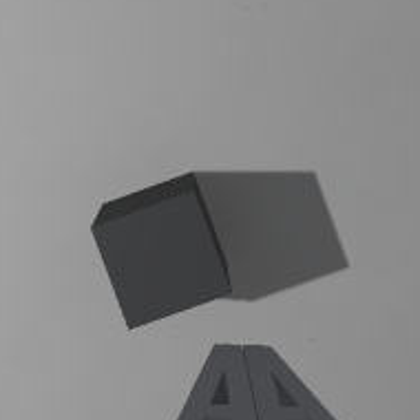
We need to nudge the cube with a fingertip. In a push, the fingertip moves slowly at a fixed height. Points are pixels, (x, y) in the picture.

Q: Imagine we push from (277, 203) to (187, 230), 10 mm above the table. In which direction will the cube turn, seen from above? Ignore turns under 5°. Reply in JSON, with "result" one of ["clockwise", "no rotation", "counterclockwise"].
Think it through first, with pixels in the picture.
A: In the picture, it goes mostly left.
The center of mass is at (163, 245). Projected to the push's height, it's at (163, 238).
The push's line passes through the center of mass.
Pushing left, through the center of mass, slides it with almost no turn.
Answer: {"result": "no rotation"}
